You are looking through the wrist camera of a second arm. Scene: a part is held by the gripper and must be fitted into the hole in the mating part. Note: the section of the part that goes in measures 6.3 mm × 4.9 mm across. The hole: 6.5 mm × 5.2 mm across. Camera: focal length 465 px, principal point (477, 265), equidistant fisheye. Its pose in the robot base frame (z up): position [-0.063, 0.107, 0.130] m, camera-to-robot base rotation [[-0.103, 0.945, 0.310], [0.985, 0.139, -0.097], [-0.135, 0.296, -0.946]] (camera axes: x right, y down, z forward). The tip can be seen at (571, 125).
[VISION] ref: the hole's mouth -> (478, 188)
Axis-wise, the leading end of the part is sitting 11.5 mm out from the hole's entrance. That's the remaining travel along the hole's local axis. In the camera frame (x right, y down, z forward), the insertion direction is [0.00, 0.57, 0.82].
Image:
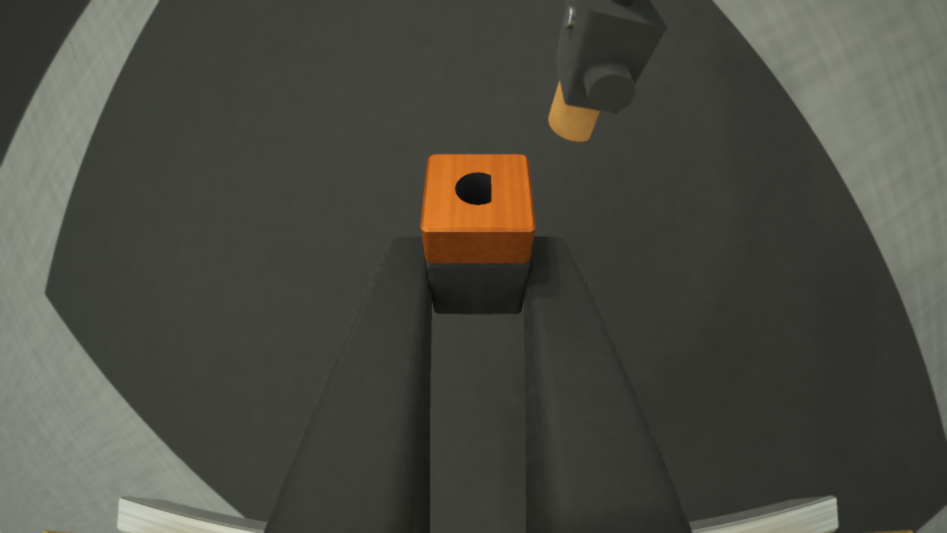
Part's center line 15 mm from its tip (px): (607, 22)
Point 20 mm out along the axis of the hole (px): (478, 65)
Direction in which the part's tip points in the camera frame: [-0.13, 0.55, 0.83]
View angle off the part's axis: 54°
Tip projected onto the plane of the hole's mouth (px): (560, 188)

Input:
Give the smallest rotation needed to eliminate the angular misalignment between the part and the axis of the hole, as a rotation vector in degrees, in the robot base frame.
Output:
[5, 0, 6]

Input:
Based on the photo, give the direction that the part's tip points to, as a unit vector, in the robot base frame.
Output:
[0.79, -0.13, -0.60]

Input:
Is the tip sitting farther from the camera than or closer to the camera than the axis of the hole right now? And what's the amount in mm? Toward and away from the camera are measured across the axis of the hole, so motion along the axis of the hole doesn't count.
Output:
Farther, 1.5 mm

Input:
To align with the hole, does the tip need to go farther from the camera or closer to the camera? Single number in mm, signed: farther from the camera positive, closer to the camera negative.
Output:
-1.5

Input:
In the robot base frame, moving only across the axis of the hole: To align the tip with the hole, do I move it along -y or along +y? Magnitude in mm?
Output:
-y, 11.6 mm
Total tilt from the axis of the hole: 7°
